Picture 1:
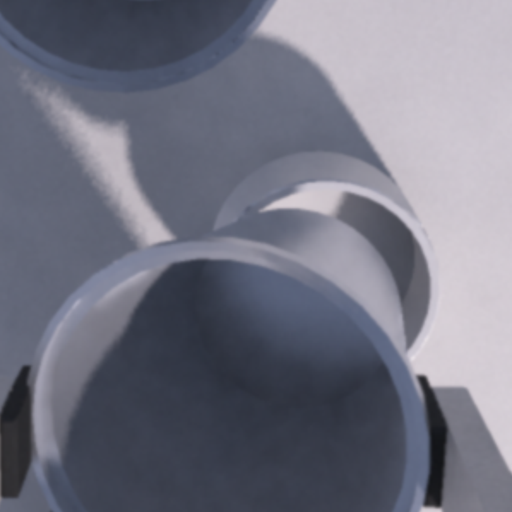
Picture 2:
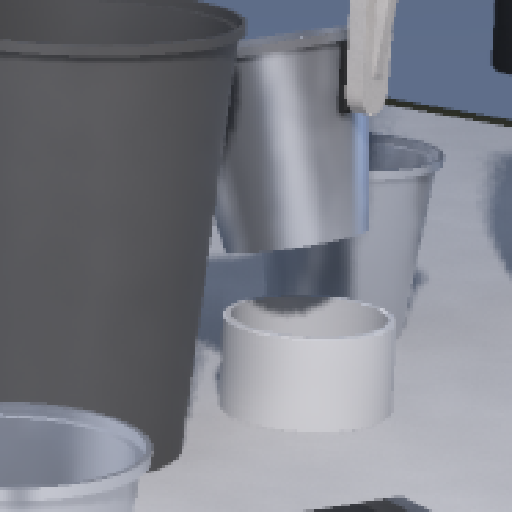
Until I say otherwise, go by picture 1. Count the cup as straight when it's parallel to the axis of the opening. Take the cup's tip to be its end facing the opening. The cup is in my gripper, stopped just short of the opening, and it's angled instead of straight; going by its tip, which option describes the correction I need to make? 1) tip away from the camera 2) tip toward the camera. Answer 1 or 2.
2
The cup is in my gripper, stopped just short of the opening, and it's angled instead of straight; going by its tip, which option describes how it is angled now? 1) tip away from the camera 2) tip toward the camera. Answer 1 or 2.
1
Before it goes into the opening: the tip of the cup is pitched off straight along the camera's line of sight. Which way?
Away from the lens
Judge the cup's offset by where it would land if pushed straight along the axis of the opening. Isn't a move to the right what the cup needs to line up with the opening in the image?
Yes
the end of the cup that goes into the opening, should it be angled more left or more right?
left
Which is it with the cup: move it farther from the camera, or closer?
Move it farther from the camera, 3 mm.
